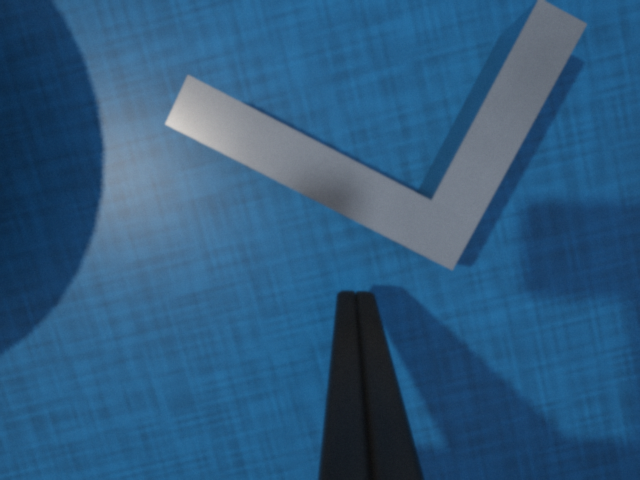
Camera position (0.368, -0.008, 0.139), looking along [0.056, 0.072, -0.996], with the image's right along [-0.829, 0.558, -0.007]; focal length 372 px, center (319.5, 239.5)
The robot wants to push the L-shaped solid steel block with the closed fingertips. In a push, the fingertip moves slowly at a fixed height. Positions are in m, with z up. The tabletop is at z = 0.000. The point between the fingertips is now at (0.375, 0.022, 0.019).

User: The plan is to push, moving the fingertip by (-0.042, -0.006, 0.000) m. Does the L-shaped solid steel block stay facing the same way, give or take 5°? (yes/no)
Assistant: no

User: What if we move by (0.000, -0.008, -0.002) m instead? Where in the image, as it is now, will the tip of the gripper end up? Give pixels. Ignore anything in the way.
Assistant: (340, 272)

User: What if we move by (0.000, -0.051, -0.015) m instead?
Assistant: (272, 168)
